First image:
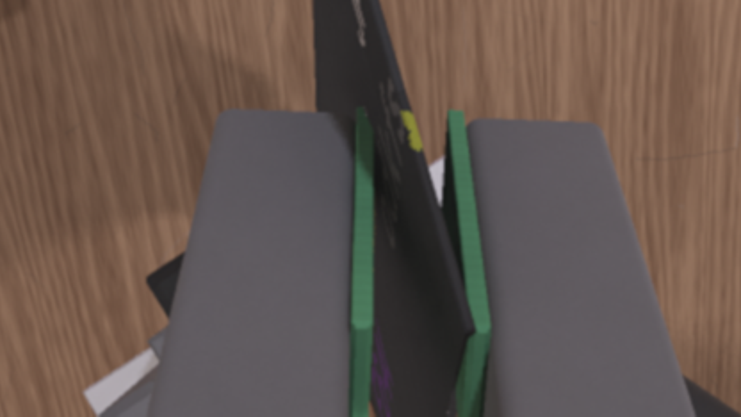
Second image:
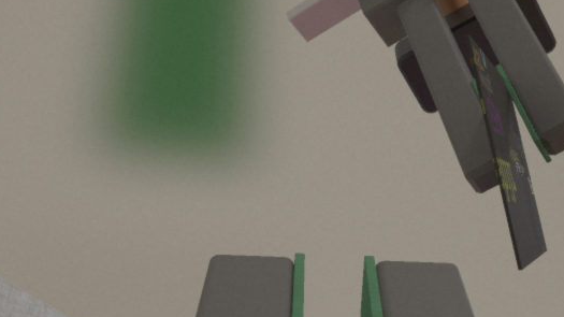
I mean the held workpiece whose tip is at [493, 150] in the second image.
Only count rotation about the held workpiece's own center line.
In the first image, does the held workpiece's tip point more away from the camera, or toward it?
Away
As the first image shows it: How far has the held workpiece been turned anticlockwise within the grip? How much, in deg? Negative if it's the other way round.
15
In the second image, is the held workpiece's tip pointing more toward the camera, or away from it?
Toward
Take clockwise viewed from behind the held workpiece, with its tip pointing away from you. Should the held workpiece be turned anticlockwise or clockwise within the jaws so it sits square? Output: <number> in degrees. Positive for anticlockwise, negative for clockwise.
-15
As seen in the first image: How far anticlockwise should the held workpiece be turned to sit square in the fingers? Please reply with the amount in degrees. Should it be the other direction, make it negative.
-15
